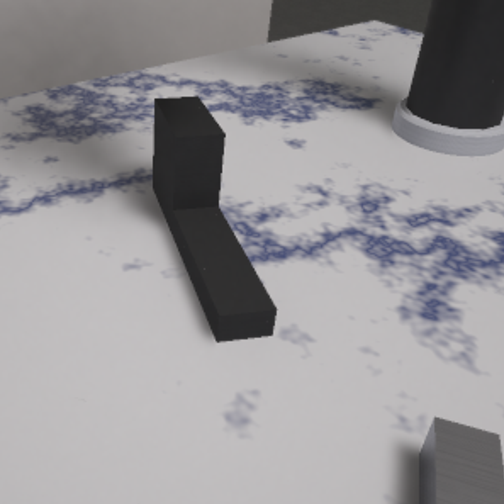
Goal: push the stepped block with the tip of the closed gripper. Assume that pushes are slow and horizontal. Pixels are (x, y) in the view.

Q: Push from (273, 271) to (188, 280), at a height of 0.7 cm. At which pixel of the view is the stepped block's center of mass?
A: (194, 191)

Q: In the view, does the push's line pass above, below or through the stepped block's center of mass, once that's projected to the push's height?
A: Below it

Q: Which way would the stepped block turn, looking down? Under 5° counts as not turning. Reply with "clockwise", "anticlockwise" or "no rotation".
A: clockwise
